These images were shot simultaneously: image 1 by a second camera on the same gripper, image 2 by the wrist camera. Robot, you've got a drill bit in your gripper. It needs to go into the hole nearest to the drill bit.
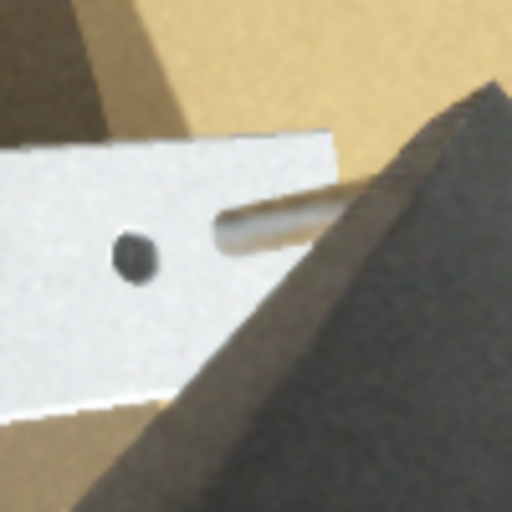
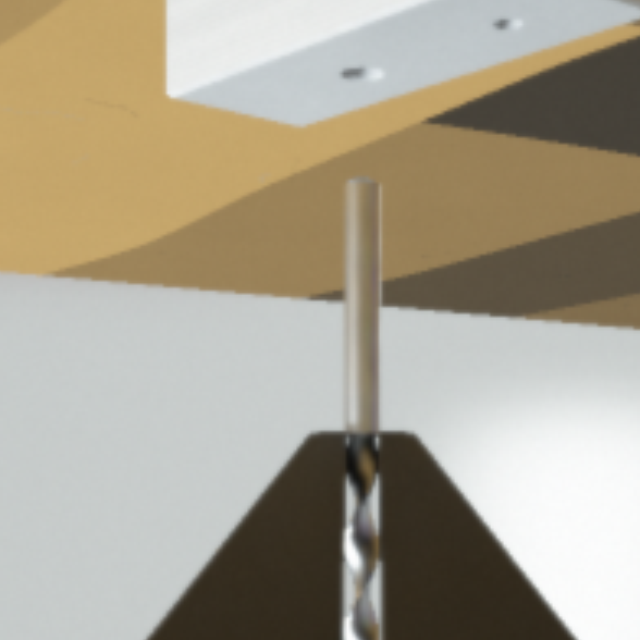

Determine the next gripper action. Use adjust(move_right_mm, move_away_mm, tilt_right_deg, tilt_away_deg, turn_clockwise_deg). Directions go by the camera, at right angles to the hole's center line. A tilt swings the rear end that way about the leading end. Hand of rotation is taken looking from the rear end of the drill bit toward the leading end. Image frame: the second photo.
adjust(0.0, 0.0, 0, 0, 0)
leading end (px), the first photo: [229, 234]
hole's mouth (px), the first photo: [136, 255]
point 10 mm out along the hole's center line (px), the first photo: [235, 233]
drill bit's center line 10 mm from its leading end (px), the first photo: [337, 210]
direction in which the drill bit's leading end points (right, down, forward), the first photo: [-0.68, 0.15, 0.72]
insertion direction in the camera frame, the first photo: [-0.68, 0.15, 0.71]
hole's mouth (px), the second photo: [362, 74]
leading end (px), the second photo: [362, 181]
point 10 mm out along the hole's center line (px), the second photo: [362, 188]
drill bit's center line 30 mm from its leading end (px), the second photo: [362, 527]
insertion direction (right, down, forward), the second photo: [0.00, -1.00, 0.04]
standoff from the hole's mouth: 9.4 mm
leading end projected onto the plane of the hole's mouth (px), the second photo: [362, 74]
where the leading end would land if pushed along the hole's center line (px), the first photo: [136, 255]
